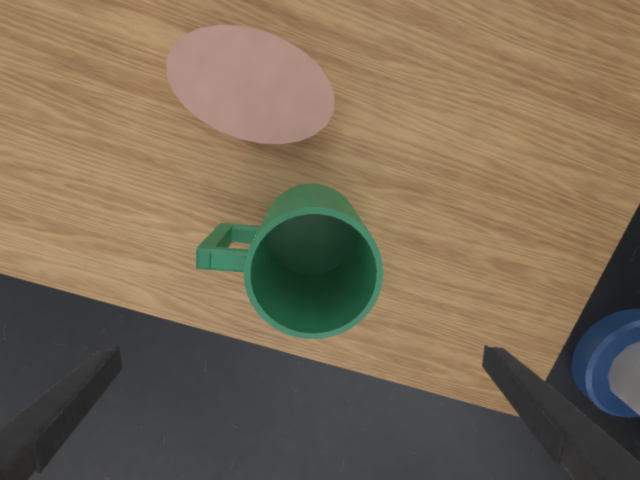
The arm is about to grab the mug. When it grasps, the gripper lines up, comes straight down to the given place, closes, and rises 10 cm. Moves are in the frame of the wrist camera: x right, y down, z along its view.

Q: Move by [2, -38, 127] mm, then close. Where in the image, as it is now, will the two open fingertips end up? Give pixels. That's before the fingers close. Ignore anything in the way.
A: [232, 228] and [399, 229]

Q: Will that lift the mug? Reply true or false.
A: true
